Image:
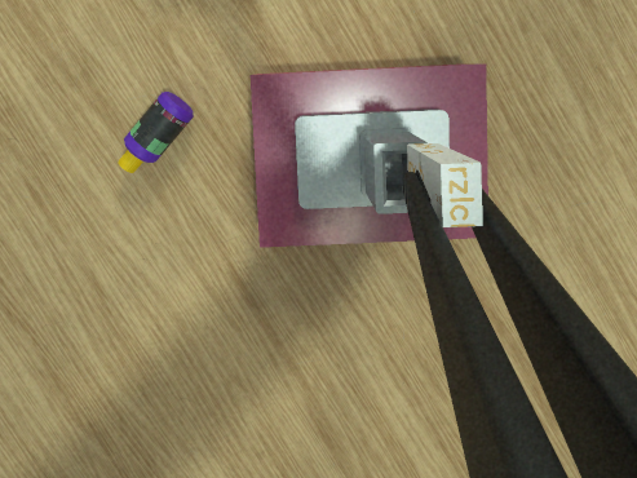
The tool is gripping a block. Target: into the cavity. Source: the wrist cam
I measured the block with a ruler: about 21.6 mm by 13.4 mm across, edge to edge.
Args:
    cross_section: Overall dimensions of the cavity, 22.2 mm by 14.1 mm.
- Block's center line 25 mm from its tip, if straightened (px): [440, 182]
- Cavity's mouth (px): [402, 177]
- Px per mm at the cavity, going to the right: 2.1
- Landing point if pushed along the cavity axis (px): [416, 162]
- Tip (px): [423, 167]

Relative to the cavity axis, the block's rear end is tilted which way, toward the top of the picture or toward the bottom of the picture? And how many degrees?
Up, 2 degrees
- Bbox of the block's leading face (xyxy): [406, 143, 439, 192]
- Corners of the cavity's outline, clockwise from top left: [386, 155], [416, 153], [417, 200], [387, 201]

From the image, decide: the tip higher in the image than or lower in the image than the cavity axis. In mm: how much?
Higher, 7 mm
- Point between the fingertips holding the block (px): [434, 178]
